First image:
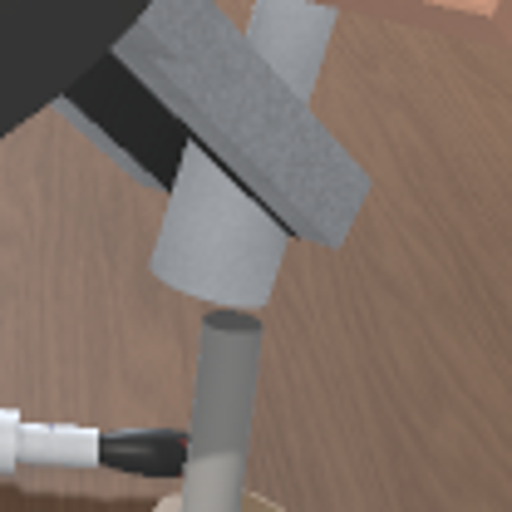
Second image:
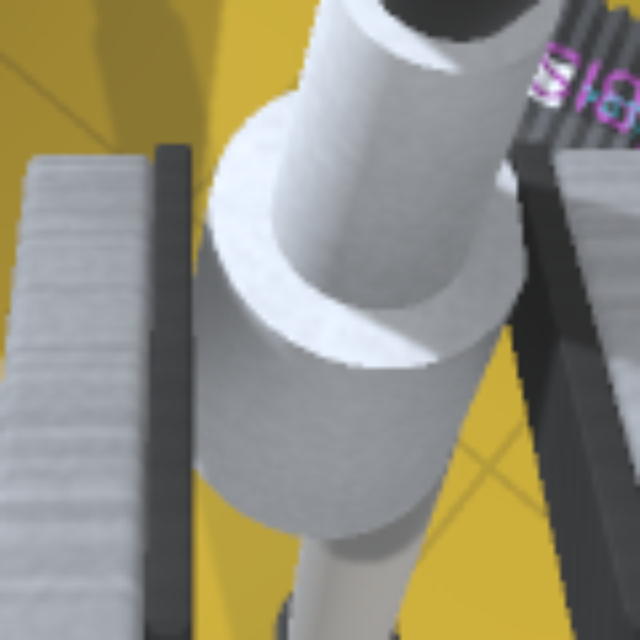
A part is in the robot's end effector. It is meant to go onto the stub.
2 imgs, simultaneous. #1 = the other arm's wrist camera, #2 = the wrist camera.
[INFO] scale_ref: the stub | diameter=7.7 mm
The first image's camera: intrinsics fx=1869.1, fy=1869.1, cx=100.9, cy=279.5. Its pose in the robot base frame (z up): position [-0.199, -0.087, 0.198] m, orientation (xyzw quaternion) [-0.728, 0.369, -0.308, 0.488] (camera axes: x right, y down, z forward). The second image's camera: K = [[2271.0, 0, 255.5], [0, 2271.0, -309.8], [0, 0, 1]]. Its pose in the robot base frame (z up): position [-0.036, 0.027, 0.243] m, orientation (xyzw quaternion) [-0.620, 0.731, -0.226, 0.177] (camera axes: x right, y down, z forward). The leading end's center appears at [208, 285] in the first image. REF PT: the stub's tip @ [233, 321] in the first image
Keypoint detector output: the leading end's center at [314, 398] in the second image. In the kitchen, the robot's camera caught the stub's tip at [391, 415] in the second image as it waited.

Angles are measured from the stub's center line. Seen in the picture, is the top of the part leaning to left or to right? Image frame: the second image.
right
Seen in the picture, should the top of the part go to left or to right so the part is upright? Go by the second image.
left
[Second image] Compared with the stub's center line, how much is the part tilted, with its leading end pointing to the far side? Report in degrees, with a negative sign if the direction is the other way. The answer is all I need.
-11
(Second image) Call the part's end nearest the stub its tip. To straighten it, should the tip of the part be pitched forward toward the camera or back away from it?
The tip should be pitched back away from the camera.
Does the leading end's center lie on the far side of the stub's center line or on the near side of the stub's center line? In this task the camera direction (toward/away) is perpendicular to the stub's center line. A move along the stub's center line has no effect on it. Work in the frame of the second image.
Near side
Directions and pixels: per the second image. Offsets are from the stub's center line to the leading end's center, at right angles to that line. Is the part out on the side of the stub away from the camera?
No
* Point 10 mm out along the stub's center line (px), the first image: [242, 246]
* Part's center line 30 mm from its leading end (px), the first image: [280, 57]
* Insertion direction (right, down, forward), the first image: [-0.09, 0.94, 0.33]
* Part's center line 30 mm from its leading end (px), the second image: [411, 90]
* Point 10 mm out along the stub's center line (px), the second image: [405, 360]
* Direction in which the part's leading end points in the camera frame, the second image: [-0.12, 0.68, 0.72]
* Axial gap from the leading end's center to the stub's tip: 4 mm
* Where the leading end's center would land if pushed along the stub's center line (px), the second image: [311, 417]
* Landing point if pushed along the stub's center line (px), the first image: [205, 311]
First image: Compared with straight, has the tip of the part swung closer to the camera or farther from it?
closer
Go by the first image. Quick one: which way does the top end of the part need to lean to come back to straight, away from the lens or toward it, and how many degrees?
Toward the lens, 4°
